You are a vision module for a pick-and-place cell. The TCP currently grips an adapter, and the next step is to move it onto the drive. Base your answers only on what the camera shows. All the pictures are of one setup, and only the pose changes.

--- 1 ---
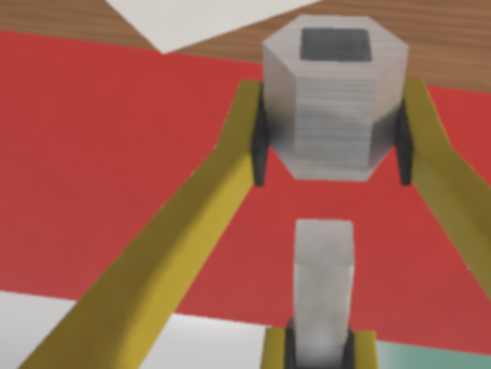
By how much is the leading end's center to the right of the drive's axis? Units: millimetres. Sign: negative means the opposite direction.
0

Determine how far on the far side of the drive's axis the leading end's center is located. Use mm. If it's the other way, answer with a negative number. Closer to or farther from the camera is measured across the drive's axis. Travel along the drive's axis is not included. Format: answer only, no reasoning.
9

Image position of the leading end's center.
(330, 142)

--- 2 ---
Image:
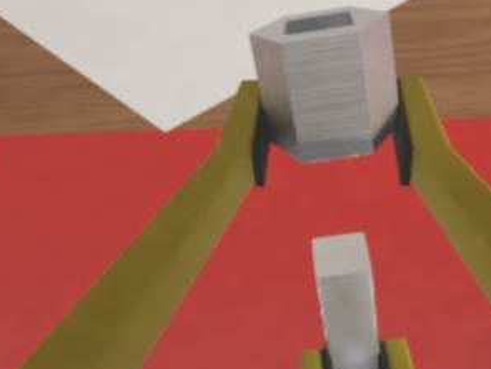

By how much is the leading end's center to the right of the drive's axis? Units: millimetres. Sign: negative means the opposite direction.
2

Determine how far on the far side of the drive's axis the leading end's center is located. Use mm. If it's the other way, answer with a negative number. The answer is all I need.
1

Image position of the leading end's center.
(334, 133)

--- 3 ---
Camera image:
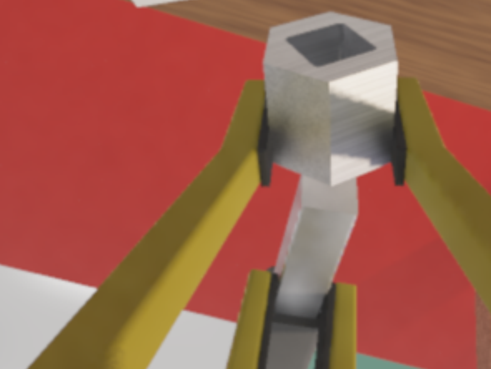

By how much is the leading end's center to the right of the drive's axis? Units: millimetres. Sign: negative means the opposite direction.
-3

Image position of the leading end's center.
(331, 142)

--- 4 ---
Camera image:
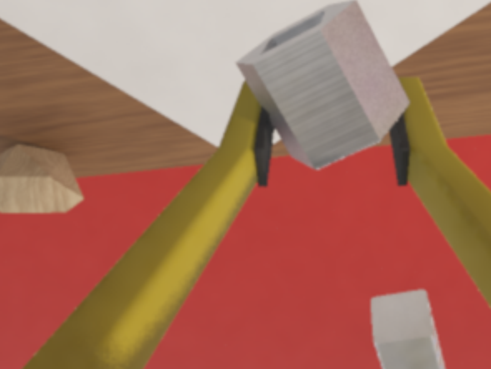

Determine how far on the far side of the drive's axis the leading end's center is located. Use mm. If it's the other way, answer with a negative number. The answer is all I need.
12

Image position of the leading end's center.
(349, 131)
